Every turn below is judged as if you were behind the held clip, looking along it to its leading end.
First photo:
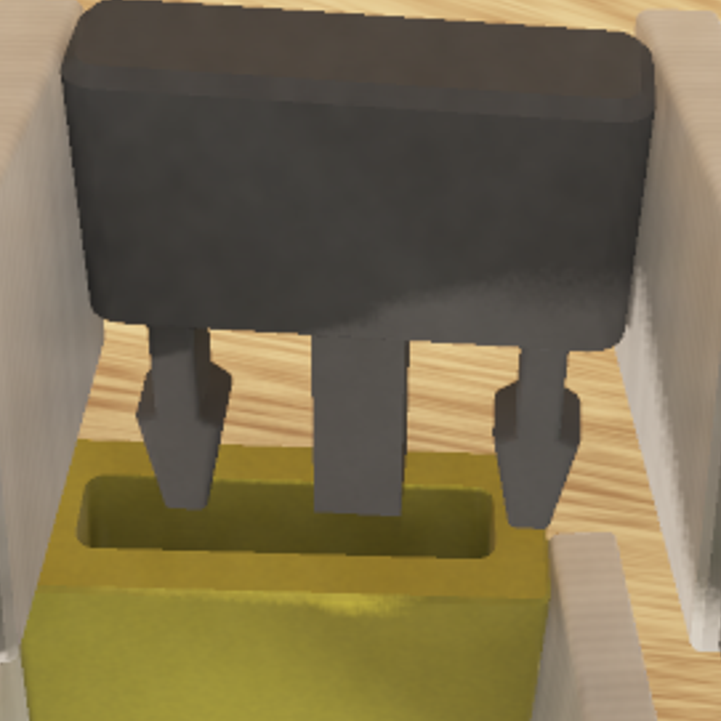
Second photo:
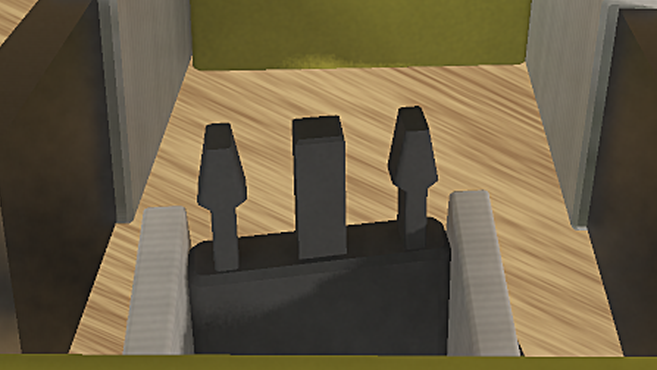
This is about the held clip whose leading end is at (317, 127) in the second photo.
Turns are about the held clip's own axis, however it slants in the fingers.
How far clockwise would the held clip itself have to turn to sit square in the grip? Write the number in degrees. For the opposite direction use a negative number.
-5
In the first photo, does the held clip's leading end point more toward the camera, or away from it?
Away
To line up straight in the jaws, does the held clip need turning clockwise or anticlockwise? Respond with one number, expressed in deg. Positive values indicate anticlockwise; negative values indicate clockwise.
5
